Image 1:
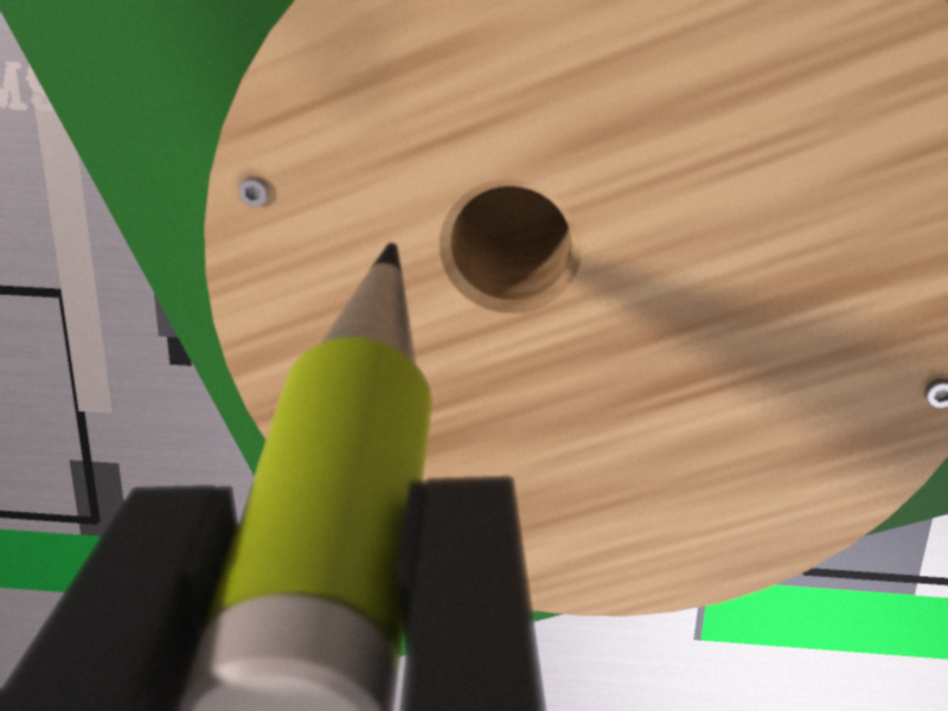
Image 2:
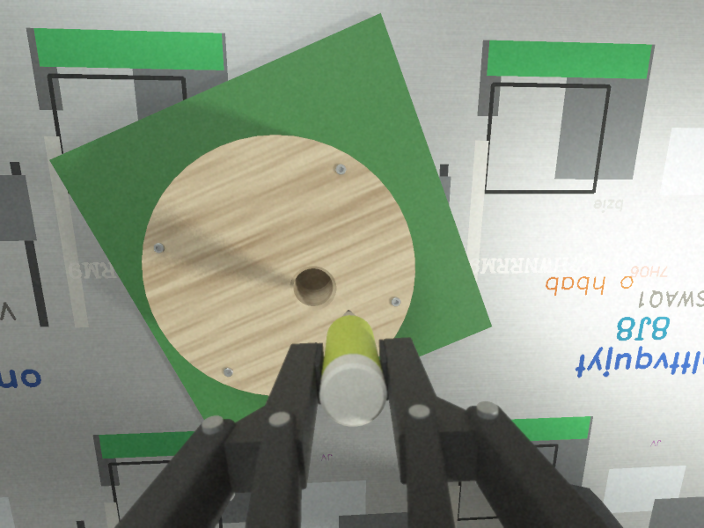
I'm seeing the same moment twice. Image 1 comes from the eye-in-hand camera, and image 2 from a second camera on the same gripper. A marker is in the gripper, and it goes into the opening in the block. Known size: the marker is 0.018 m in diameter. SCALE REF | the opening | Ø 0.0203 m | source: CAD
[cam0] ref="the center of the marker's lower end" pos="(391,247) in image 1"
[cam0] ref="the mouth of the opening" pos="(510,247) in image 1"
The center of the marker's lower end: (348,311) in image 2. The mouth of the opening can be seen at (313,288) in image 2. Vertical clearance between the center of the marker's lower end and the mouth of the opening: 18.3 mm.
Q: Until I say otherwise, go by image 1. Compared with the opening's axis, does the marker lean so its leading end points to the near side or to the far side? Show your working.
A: Leading end at (391,247)
50 mm back along its center line: (347,448)
If it were straight, that would be at (323,405)
The difference has a component of 36.2 px to the far side
At about 7.58 px/mm, that's 36.2 / 7.58 = 4.8 mm
Its rear end leans asin(4.8 / 50) = 6° that way, so its leading end points to the near side
So: near side

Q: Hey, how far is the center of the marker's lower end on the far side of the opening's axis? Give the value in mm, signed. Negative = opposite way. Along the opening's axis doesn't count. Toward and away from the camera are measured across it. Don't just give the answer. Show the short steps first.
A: Image 1: leading end at (391,247), opening at (510,247)
Image 2: leading end at (348,311), opening at (313,288)
Let g be the gap along the axis, d the offset away from image 1's camera, and s the offset to the right in image 1
s ≈ -17.9 mm
In image 1 it looks 3.0 mm out along the axis: 0.36 g + 0.93 d + 0.12 s = 3.0
In image 2 it looks 10.2 mm out along the axis: 0.3 g - 0.93 d - 0.19 s = 10.2
Solving: g = 18.1 mm, d = -1.5 mm
So: -1.5

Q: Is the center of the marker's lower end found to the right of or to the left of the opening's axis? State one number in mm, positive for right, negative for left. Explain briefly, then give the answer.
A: Leading end at (391,247), opening at (510,247)
Gap along the axis ≈ 18.3 mm
Pushed straight in, it lands at (408,208)
Its miss has a component of 108.3 px left
Scale that way ≈ 6.06 px/mm
Offset = 108.3 / 6.06 = 17.9 mm
So: -17.9

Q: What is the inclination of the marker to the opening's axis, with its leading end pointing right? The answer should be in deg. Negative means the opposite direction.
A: -4

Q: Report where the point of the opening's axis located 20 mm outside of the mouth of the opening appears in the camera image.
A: (502,294)

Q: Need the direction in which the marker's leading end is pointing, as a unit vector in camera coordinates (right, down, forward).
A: [0.04, -0.54, 0.84]

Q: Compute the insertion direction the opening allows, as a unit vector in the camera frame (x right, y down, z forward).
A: [0.09, -0.44, 0.90]

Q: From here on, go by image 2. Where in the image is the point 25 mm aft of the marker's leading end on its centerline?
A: (349,326)

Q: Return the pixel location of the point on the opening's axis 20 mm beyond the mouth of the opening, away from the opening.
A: (312,301)

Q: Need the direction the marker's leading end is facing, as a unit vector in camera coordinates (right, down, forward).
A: [-0.02, -0.14, 0.99]

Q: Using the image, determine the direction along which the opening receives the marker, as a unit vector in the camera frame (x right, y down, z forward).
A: [-0.07, -0.25, 0.97]

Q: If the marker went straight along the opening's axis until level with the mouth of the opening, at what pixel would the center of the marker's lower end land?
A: (346,299)
